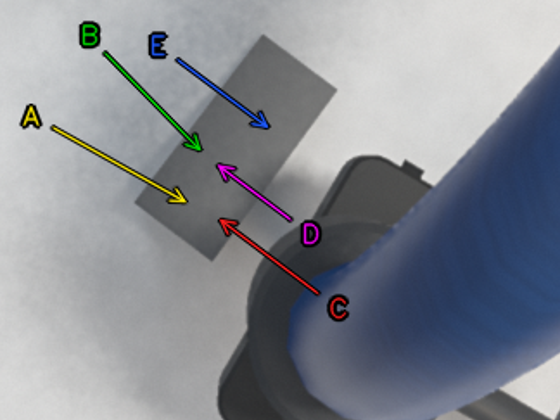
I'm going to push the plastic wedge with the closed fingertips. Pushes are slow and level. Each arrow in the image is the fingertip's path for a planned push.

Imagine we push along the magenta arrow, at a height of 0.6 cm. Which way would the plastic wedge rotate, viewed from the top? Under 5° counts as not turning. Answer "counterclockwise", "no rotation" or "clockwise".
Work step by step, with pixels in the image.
The push goes from [290, 219] to [219, 166].
In the image, it goes mostly left.
The center of mass is at [221, 168].
The push's line passes through the center of mass.
Pushing left, through the center of mass, slides it with almost no turn.
Answer: no rotation
